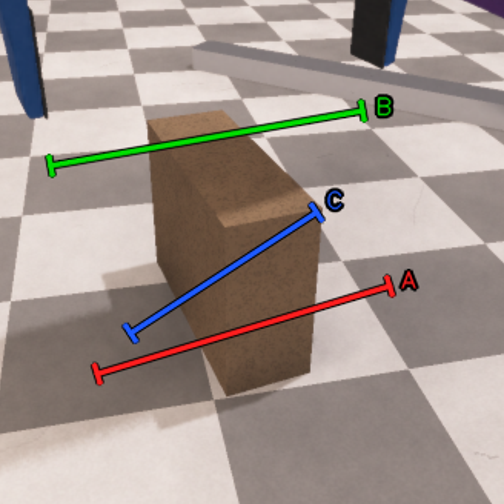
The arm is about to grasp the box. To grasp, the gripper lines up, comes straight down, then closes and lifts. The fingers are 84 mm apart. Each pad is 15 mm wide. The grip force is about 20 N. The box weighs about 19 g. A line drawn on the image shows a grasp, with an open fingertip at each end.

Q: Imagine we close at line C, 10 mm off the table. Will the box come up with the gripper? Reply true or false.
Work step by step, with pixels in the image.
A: Open fingertips: [130, 333] and [316, 212]
Way in: clear.
The fingers overlap it by 40 mm from their tips.
Width at the pads: 32 mm
Once gripped, the pads press on it head-on.
Weight: about 19 g
Center of mass: [224, 239], 4 mm horizontally from the middle of where it's gripped
The pads can hold that.
Answer: true
